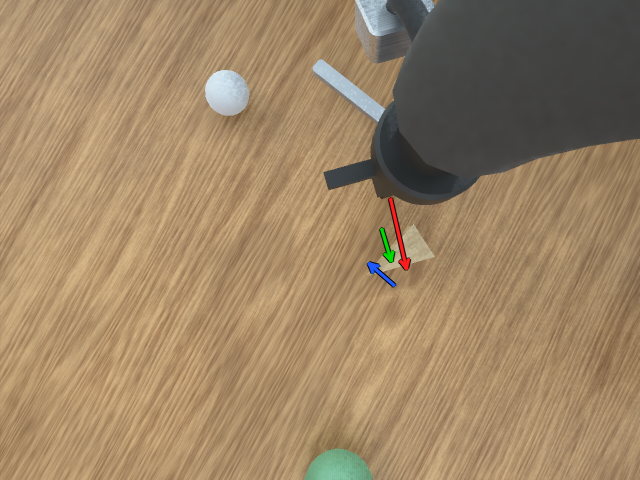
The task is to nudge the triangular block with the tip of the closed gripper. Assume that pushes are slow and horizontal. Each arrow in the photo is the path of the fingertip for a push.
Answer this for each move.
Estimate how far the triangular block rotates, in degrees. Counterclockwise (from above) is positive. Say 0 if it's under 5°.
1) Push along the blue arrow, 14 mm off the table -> -30
